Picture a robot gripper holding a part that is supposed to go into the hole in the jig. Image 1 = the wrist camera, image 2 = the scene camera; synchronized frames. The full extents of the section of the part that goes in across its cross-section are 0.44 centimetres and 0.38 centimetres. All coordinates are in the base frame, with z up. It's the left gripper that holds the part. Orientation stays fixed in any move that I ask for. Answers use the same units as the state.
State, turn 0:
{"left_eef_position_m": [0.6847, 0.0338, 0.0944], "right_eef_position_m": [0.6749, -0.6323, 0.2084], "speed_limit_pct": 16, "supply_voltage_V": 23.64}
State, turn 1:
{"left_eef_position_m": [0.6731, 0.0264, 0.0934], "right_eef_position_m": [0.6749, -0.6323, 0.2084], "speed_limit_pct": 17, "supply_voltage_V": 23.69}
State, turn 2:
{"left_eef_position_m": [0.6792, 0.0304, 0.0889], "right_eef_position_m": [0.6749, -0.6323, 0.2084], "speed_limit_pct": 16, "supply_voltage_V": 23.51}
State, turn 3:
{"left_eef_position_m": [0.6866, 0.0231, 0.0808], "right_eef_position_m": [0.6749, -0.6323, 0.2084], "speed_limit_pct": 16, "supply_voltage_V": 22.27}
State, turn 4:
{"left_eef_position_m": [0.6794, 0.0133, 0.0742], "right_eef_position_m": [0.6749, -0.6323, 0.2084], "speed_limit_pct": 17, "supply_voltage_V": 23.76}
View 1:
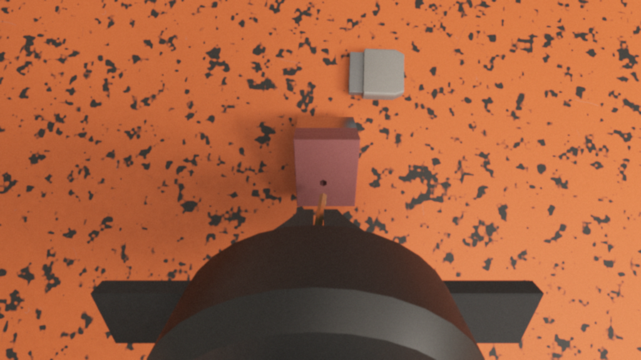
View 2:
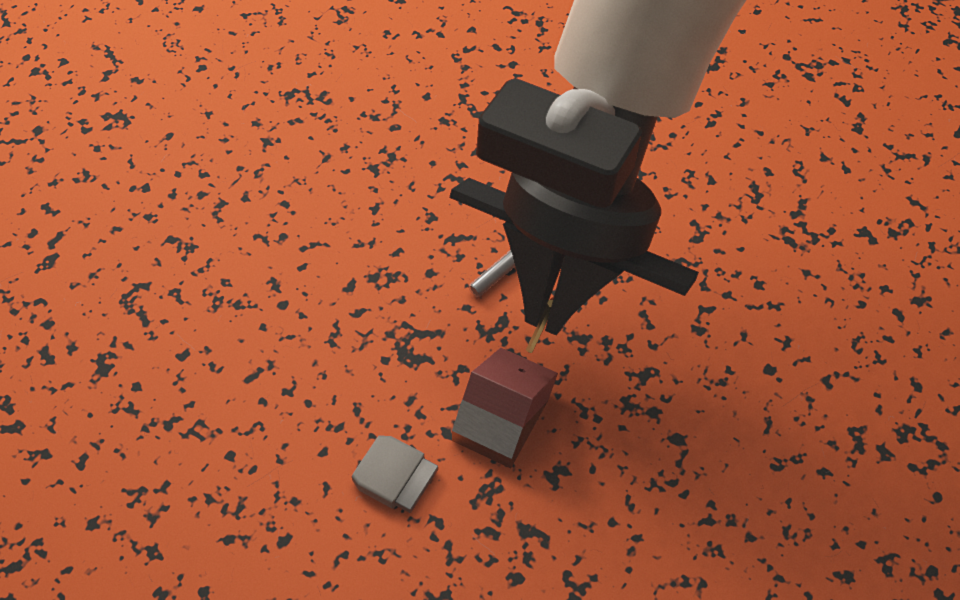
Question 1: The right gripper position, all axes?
[0.6749, -0.6323, 0.2084]
